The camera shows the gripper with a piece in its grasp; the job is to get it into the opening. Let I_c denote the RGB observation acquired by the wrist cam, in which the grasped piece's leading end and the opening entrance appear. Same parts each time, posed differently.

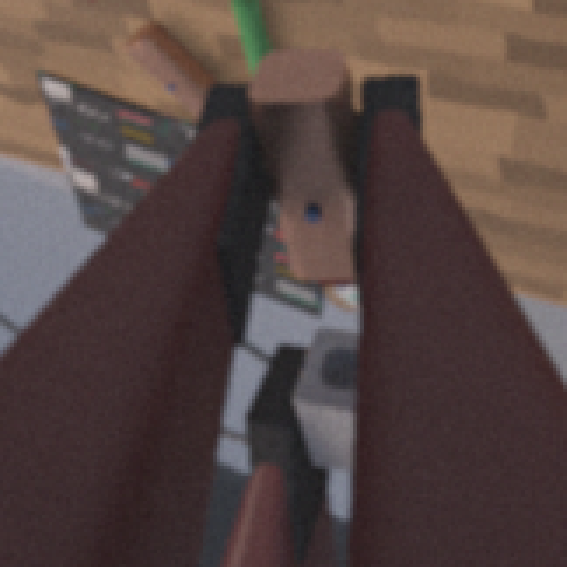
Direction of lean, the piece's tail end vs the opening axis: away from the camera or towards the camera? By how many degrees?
away, 2.2°
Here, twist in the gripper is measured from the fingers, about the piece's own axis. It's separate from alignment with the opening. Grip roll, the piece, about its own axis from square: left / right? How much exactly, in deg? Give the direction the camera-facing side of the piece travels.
left, 5.0°
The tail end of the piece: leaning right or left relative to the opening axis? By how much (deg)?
left, 0.3°
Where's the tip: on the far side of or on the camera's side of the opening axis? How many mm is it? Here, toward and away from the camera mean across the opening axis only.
far side, 2.1 mm
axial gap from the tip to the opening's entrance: 27.0 mm

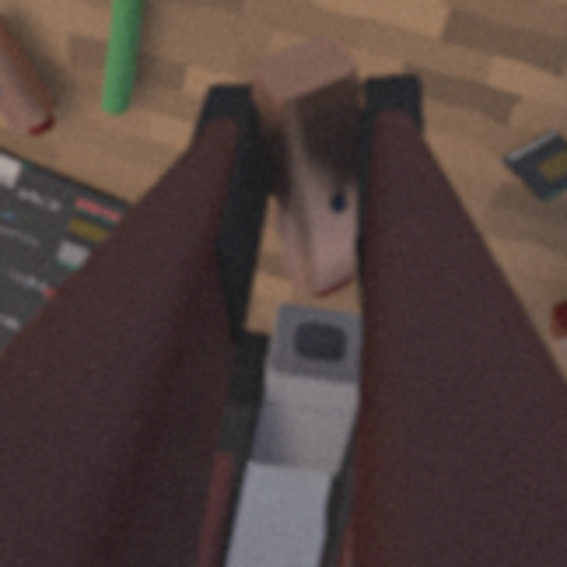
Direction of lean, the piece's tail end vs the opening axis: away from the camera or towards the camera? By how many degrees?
towards, 5.1°
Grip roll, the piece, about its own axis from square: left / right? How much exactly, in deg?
right, 31.4°
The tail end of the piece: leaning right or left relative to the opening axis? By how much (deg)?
left, 15.2°
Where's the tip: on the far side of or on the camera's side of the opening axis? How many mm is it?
far side, 0.7 mm
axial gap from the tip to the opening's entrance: 14.6 mm

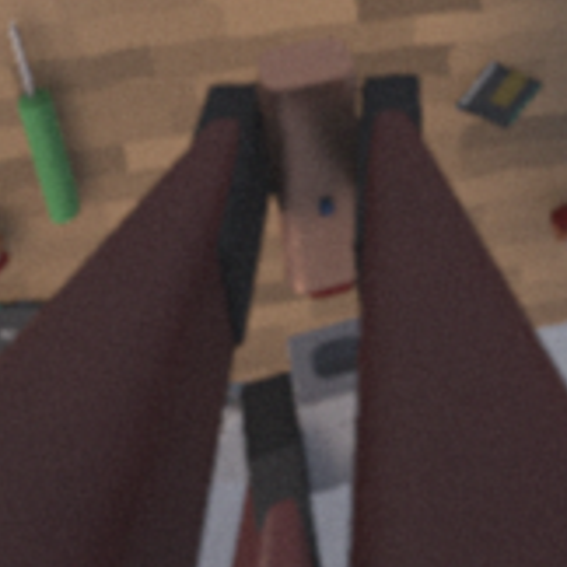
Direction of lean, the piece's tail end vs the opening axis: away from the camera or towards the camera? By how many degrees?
away, 0.1°
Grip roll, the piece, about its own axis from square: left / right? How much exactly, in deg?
right, 15.4°
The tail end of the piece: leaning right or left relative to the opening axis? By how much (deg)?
right, 0.4°
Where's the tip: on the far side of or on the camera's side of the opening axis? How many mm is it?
far side, 0.4 mm
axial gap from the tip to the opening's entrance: 18.1 mm

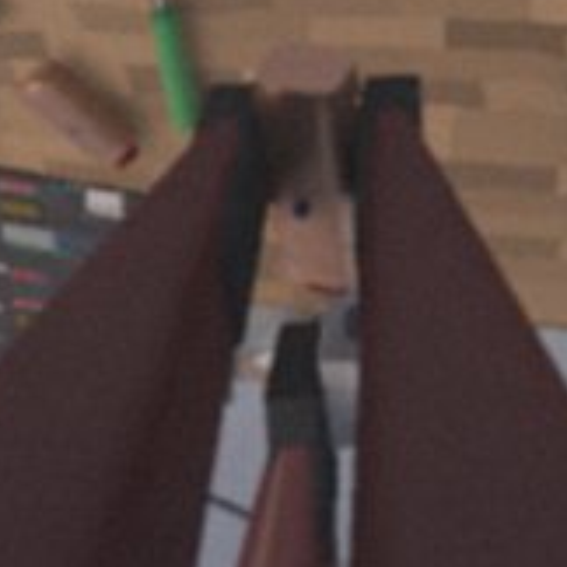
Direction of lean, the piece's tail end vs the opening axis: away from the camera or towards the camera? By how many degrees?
0.0°
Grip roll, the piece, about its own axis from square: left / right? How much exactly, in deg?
left, 16.8°
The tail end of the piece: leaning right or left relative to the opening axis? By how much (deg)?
0.0°
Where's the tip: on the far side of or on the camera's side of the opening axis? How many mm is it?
far side, 2.8 mm
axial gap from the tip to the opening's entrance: 9.2 mm

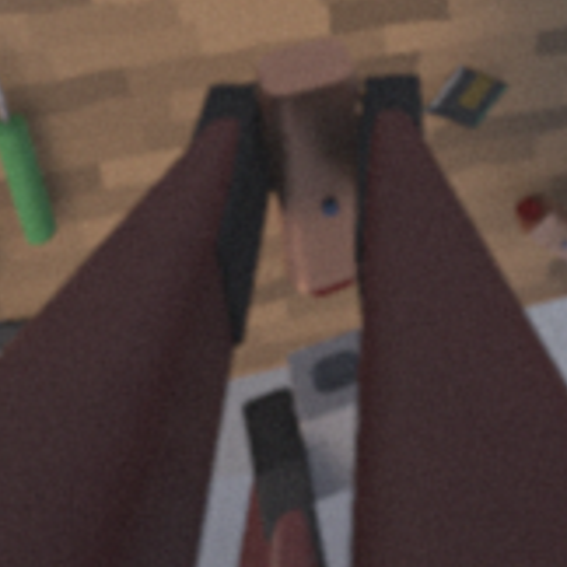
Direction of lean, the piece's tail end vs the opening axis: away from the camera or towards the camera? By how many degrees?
0.0°
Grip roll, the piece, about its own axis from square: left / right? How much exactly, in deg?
right, 19.6°
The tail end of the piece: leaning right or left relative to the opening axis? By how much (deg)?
0.0°
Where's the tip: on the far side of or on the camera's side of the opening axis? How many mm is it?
camera's side, 2.8 mm
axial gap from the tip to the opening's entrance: 28.0 mm
